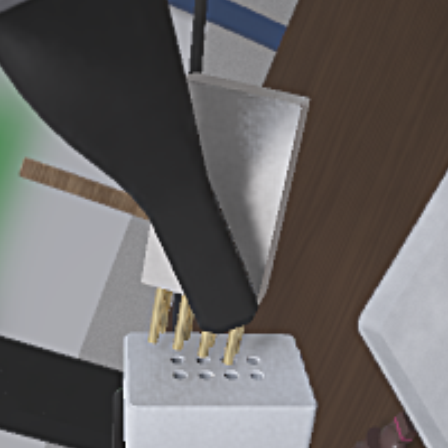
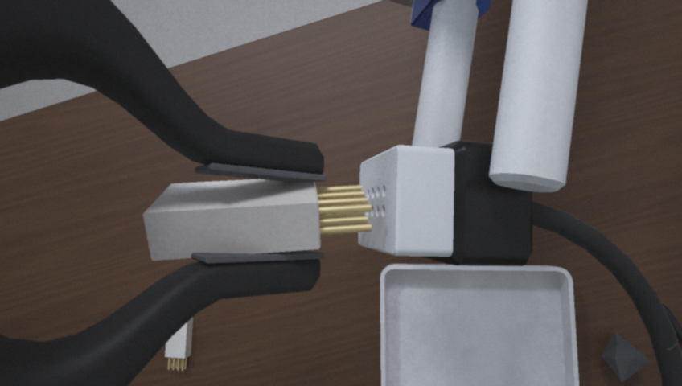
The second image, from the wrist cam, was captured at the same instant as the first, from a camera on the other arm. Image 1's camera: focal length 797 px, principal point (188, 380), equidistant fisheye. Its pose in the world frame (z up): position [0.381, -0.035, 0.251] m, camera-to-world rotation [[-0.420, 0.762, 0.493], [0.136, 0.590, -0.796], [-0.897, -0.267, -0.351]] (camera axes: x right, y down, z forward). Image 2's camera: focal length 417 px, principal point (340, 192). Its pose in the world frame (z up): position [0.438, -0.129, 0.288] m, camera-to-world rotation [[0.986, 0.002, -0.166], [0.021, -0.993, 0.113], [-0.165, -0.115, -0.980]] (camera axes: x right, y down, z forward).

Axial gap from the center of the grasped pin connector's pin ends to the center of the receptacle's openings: 2.7 mm
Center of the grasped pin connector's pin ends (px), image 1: (193, 346)
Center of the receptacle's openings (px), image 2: (375, 201)
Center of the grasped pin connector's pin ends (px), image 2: (365, 206)
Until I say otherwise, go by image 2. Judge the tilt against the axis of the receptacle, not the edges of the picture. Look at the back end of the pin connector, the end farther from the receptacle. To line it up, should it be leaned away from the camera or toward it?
Toward it
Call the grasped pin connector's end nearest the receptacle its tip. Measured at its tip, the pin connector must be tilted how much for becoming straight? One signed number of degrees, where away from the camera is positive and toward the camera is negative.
+6°
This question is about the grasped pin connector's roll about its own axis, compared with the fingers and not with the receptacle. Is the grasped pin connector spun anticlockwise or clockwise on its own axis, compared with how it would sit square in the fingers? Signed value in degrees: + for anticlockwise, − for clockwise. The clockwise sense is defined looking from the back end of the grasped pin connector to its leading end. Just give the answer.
-22
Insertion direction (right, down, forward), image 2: [0.98, 0.04, 0.20]
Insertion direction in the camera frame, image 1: [-0.06, 0.81, 0.59]
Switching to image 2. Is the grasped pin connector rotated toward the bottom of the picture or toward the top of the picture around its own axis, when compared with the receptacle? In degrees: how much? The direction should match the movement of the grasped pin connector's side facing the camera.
Down, 21°
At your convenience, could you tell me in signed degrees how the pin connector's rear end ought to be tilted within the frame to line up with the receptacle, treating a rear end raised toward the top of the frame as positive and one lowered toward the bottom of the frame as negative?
+6°
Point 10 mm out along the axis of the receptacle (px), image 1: (223, 304)
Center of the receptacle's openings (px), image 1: (217, 367)
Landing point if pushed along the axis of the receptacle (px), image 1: (192, 362)
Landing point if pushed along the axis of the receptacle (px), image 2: (380, 207)
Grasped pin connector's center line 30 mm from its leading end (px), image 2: (192, 217)
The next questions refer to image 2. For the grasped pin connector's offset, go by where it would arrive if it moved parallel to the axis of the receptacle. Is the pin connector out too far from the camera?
No
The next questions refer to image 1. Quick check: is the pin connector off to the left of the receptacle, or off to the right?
It's off to the left.
